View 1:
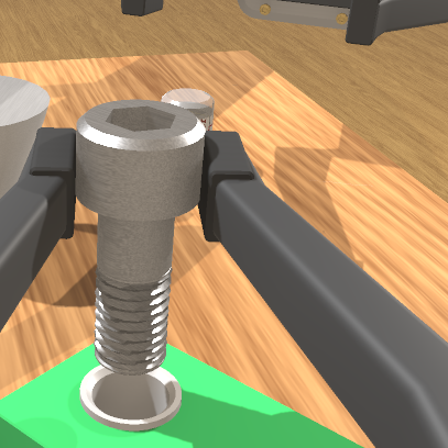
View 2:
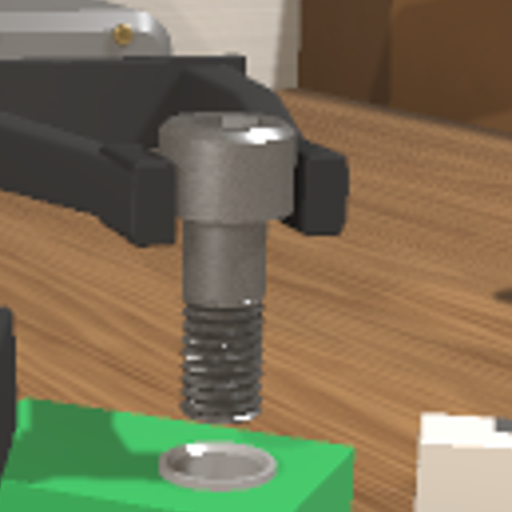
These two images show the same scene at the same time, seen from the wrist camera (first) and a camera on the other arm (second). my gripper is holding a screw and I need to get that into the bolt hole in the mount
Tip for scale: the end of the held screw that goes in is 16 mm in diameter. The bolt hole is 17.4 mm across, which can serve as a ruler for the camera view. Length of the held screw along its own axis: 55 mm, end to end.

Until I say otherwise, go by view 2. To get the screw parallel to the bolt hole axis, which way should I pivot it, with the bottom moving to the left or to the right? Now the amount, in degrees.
0°
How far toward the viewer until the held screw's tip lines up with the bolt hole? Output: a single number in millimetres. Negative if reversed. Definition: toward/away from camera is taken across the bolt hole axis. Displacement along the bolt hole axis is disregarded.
0.5
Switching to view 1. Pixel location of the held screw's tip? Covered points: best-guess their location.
(129, 354)
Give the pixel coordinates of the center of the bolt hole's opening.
(130, 390)
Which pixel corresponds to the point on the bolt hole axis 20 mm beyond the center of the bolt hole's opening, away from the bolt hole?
(134, 314)
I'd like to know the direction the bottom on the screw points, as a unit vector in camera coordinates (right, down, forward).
[-0.02, 0.91, 0.42]
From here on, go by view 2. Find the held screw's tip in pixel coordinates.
(220, 412)
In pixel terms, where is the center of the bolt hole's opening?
(217, 461)
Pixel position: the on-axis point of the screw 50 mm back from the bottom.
(226, 149)
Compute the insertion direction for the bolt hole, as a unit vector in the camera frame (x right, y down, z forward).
[-0.02, 0.95, 0.32]
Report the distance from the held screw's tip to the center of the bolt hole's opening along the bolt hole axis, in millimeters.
9.8 mm
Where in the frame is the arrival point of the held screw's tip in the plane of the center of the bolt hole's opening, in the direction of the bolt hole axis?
(219, 460)
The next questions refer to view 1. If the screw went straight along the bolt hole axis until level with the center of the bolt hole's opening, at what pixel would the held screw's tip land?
(128, 391)
